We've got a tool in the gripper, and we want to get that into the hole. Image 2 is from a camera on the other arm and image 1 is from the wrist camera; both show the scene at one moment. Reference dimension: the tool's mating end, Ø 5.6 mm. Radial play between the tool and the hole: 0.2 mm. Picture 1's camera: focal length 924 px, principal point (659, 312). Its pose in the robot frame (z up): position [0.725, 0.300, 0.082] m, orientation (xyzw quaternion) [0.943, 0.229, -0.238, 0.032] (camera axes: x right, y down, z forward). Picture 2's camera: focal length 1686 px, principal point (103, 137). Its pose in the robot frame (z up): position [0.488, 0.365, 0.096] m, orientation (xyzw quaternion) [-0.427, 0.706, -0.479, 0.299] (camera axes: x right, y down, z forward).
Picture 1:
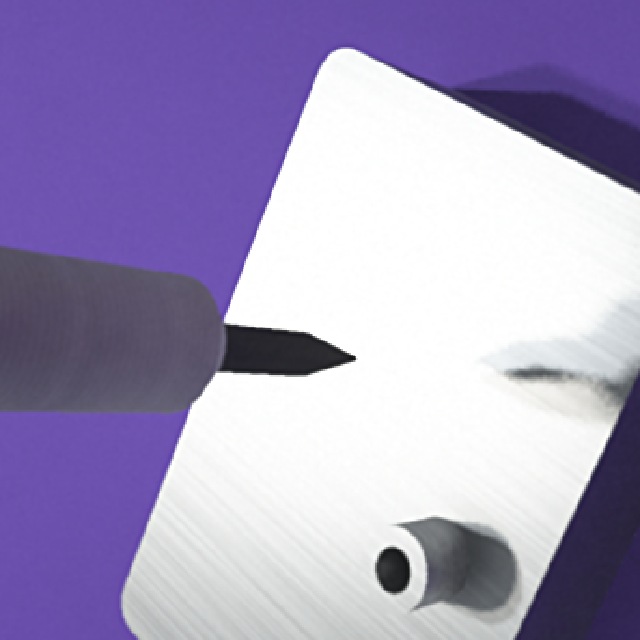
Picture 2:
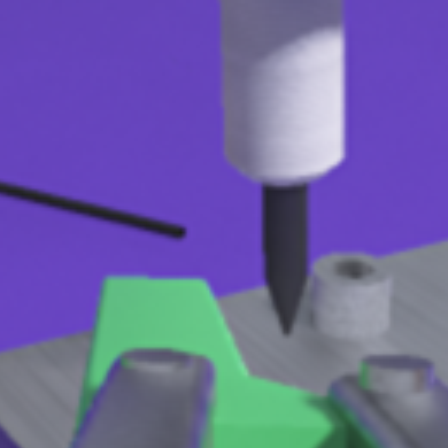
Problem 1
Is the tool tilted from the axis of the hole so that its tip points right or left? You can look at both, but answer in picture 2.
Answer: Right

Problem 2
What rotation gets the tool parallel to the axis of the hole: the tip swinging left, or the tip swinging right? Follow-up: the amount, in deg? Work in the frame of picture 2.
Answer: 2 degrees left

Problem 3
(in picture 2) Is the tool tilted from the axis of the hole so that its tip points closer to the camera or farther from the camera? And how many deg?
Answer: 2 degrees farther

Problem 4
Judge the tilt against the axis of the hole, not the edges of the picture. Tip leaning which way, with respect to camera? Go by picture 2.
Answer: Away from the camera.

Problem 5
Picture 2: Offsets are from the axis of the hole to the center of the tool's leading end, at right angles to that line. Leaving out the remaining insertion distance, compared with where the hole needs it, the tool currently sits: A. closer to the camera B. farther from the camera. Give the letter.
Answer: A

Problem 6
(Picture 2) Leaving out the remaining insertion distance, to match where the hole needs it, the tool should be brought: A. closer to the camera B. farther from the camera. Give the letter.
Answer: B

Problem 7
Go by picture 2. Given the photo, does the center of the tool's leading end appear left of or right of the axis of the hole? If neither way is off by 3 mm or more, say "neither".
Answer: Left

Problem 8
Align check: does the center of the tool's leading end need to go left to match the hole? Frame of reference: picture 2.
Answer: No
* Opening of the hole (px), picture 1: (393, 570)
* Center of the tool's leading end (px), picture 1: (356, 358)
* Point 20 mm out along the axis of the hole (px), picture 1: (257, 607)
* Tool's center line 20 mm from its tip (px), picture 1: (218, 347)
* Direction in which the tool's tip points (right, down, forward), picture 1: [0.45, 0.11, 0.89]
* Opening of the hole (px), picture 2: (351, 269)
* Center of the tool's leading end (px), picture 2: (287, 334)
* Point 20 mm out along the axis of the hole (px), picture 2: (357, 136)
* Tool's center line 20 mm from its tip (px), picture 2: (284, 191)
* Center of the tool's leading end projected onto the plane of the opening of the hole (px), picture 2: (286, 352)
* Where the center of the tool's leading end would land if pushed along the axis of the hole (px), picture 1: (371, 358)

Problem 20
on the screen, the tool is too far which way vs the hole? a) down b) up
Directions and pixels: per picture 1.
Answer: b

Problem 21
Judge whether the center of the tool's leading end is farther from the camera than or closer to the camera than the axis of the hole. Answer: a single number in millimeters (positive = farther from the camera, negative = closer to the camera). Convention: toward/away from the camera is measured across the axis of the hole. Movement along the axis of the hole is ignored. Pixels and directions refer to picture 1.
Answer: 0
